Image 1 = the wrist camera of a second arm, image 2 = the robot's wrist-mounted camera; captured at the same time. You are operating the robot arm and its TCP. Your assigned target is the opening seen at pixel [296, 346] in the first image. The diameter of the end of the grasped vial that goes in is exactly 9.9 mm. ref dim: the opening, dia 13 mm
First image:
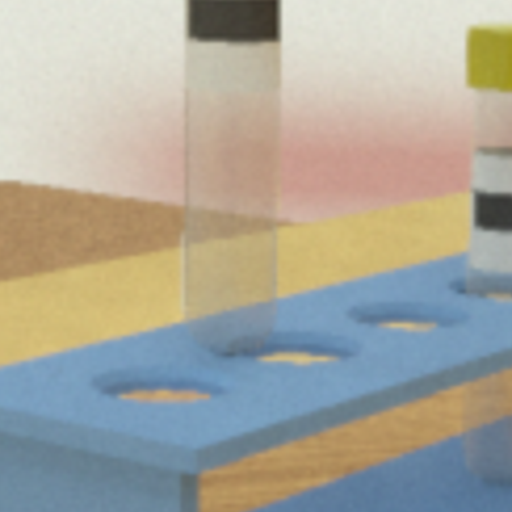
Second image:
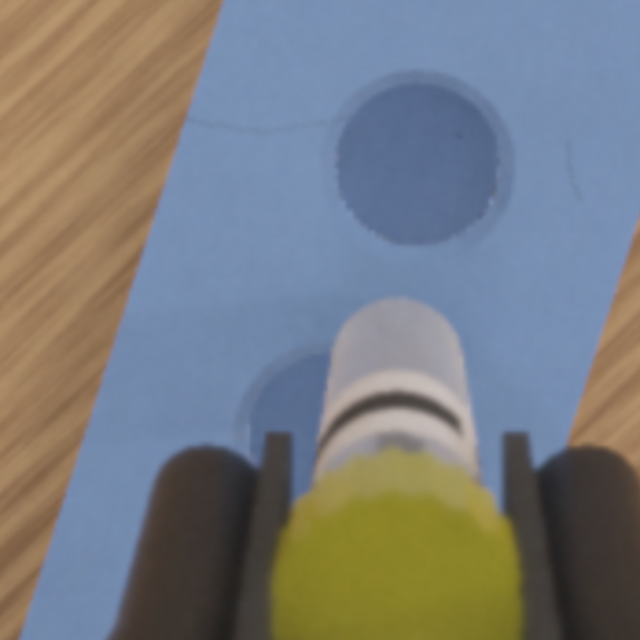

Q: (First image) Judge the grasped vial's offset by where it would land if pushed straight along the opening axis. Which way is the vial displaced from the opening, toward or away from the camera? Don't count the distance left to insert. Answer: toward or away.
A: toward

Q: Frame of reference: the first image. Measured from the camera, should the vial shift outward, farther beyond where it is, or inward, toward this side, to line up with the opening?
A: Outward

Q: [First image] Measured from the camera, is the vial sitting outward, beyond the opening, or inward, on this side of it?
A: Inward

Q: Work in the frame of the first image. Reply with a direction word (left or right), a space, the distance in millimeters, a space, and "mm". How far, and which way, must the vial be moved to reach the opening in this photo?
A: right 7 mm
